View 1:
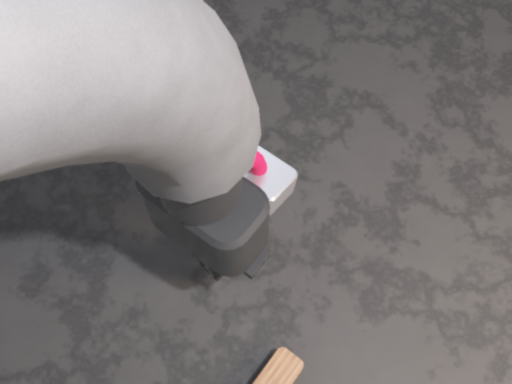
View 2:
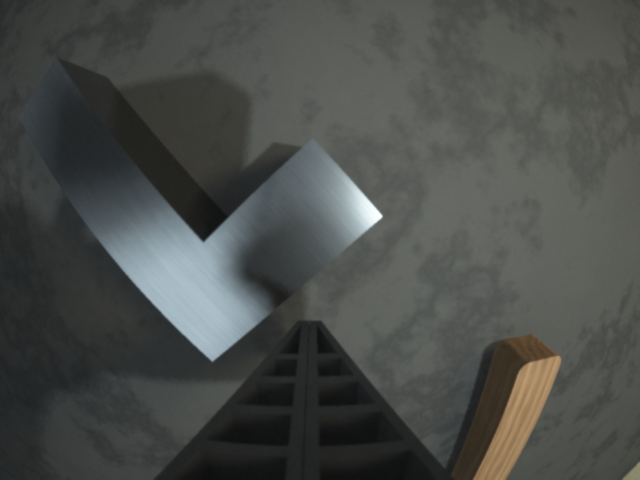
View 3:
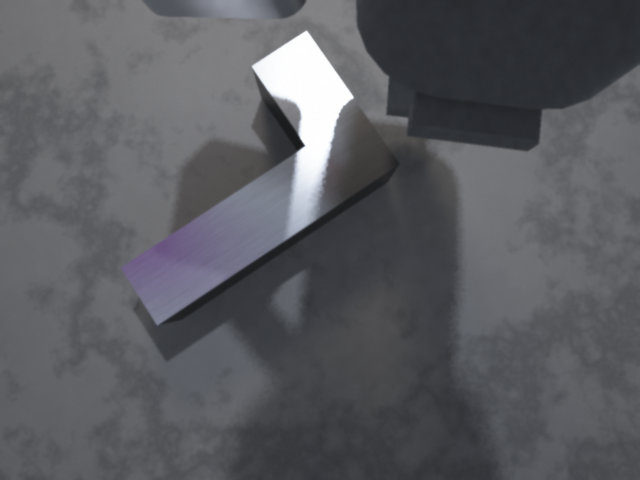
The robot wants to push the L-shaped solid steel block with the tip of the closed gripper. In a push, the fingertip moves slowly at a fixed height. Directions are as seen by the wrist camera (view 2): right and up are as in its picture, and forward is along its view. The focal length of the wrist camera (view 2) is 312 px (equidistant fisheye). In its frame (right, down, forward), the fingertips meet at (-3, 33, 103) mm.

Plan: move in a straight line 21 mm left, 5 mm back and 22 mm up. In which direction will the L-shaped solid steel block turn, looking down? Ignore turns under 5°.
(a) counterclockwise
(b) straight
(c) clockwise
b

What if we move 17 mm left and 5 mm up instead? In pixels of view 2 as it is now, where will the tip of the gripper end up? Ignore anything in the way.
(260, 320)

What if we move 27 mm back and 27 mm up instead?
(305, 261)

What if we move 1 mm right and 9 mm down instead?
(311, 361)

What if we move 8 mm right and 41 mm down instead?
(331, 435)
